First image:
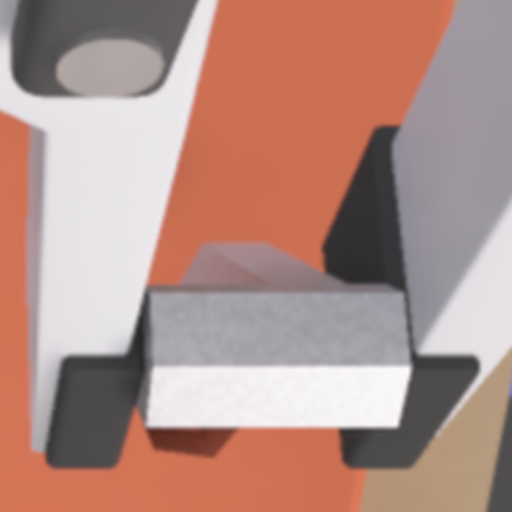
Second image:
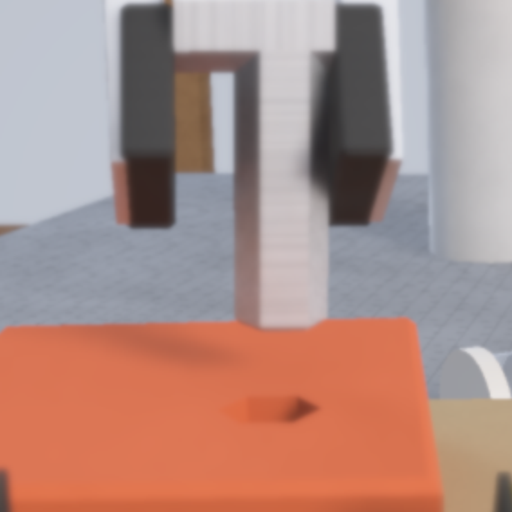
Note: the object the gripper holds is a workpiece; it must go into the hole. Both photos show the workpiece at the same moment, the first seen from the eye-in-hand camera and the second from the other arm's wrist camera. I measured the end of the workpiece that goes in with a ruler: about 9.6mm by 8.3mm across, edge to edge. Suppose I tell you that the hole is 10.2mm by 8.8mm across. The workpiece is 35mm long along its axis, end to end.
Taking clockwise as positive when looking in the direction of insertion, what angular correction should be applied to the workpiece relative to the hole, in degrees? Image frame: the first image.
8°
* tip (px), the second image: (280, 322)
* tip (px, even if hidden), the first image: (231, 294)
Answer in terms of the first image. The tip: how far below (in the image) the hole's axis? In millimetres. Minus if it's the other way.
-9.8
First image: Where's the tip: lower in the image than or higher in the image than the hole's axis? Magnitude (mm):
9.8 mm higher
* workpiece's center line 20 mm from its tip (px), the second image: (281, 129)
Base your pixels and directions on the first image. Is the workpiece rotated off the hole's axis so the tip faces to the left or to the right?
left
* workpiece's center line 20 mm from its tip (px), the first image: (280, 330)
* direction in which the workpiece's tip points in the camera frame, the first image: [0.00, -0.19, 0.98]
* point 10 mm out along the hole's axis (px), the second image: (265, 308)
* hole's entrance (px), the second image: (269, 409)
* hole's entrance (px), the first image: (192, 403)
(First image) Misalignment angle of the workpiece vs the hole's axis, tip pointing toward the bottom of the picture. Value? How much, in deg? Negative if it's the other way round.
0
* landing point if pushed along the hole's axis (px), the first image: (221, 286)
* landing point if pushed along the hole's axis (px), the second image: (283, 381)
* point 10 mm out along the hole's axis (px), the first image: (206, 425)
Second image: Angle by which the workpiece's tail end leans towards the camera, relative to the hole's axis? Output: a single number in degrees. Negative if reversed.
0
